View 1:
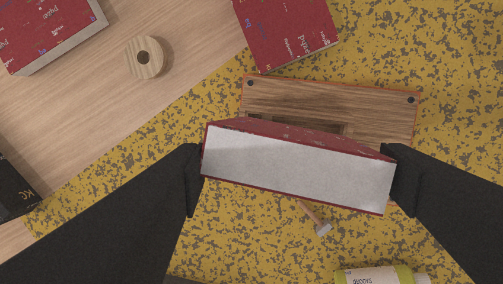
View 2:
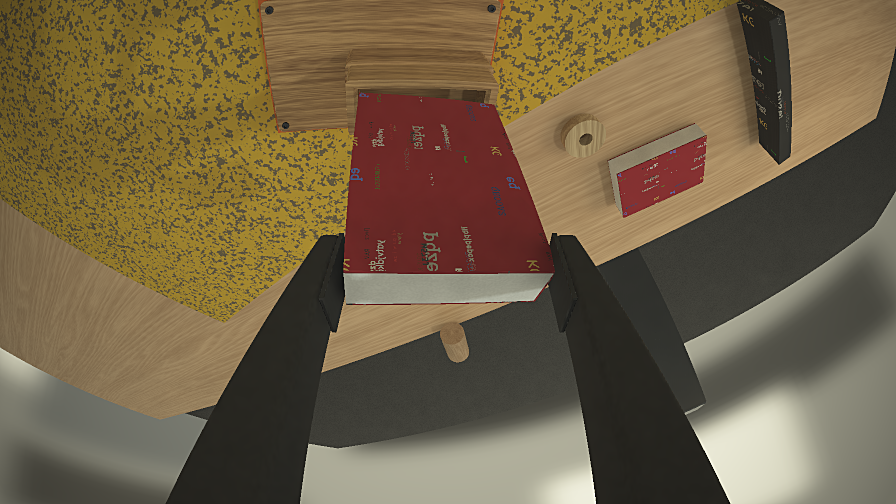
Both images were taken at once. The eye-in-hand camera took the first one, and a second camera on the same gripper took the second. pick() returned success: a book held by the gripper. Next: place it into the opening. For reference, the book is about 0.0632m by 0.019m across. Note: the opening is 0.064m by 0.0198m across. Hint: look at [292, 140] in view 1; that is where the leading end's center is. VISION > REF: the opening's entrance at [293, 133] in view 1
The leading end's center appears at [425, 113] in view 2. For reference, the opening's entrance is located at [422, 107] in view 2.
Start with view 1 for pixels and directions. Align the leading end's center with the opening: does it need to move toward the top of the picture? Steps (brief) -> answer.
Leading end at [292, 140], opening at [293, 133]
Gap along the axis ≈ 12.3 mm
Pushed straight in, it lands at [292, 138]
Its miss has a component of 4.7 px toward the bottom of the picture
Scale that way ≈ 1.49 px/mm
Offset = 4.7 / 1.49 = 3.2 mm
Answer: Yes

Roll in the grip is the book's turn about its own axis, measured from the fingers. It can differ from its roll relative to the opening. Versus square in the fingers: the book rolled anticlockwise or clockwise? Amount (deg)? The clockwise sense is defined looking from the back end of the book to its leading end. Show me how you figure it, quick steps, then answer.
Across its leading end, its midline runs from [243, 130] to [342, 151]
Square in the fingers, that would run from [242, 140] to [343, 141]
So it's rolled about 11° clockwise
Answer: Clockwise, 11°

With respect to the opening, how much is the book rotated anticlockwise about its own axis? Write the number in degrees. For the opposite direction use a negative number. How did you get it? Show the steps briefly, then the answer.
Across its leading end, its midline runs from [243, 130] to [342, 151]
Matched to the opening, that would run from [242, 134] to [343, 147]
So it's rolled about 4° clockwise
Answer: -4

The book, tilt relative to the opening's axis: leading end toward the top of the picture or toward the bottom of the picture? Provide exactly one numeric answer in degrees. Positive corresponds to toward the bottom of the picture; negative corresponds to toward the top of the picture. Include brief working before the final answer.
Leading end at [292, 140]
50 mm back along its center line: [292, 151]
If it were straight, that would be at [290, 155]
The difference has a component of 4.2 px toward the top of the picture
At about 2.08 px/mm, that's 4.2 / 2.08 = 2.0 mm
Its back end leans asin(2.0 / 50) = 2° that way, so its leading end points toward the bottom of the picture
Answer: +2
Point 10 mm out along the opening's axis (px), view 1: [293, 135]
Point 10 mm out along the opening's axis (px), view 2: [424, 117]
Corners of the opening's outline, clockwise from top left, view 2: [357, 90], [486, 92], [480, 124], [358, 125]
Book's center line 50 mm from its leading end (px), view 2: [436, 185]
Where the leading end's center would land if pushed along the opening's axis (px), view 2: [423, 101]
